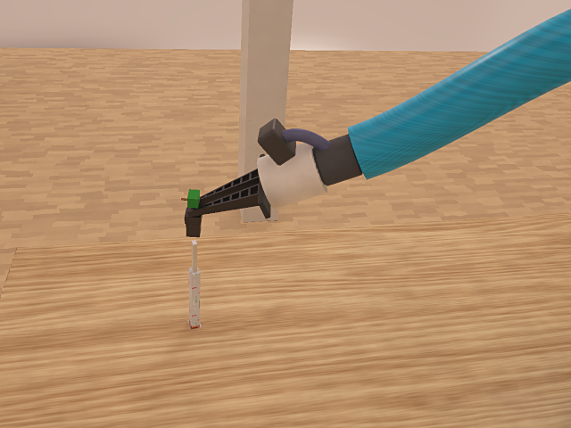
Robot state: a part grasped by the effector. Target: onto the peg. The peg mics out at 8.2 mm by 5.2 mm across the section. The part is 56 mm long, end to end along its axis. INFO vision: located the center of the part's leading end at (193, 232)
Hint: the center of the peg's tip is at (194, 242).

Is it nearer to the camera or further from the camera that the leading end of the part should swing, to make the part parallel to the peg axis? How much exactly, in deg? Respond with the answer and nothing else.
0°
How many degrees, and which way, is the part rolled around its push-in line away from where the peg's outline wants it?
21° clockwise.
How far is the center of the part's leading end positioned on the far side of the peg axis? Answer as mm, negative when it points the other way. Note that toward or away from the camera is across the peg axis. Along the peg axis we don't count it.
-2
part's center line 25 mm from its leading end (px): (193, 215)
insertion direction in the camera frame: [-0.10, 0.81, 0.58]
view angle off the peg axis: 51°
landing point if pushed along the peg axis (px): (193, 243)
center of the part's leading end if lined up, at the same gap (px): (194, 231)
